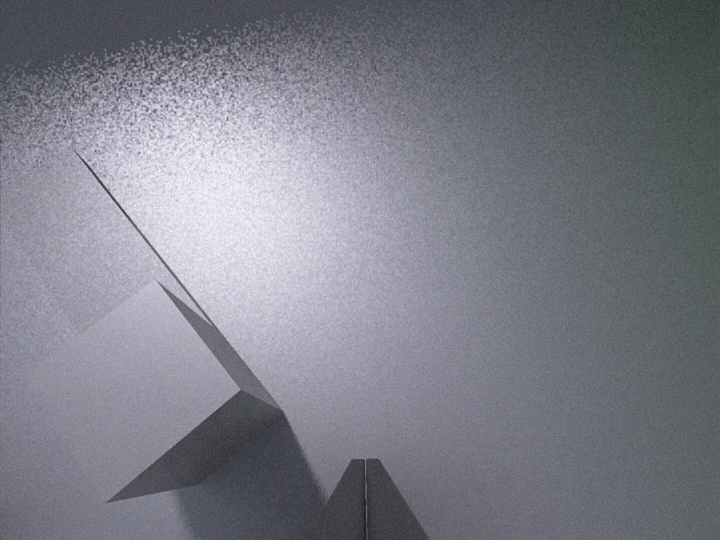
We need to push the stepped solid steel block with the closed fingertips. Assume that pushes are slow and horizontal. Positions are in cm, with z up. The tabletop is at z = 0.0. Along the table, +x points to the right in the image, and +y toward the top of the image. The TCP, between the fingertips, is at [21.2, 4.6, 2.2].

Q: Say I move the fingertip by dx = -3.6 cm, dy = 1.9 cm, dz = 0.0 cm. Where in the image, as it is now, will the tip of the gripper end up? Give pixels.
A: [225, 387]

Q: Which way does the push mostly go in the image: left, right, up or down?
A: left

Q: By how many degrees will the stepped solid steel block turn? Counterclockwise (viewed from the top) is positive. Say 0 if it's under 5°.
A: 0
